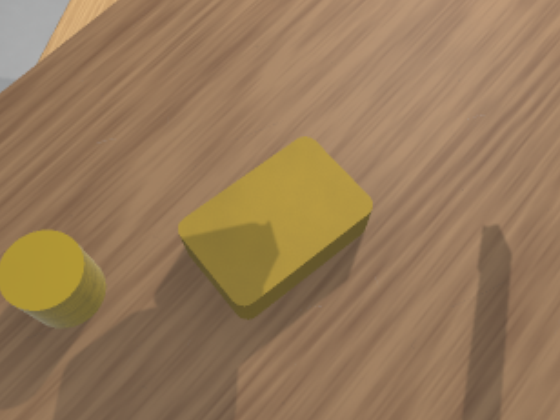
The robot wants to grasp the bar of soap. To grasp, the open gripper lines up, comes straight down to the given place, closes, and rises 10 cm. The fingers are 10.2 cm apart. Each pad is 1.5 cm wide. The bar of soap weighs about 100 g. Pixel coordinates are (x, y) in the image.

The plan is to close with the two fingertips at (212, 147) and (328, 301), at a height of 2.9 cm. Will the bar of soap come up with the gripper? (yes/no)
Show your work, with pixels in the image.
Way in: clear.
Between the pads: nothing. They close 0.3 cm short of it.
Answer: no
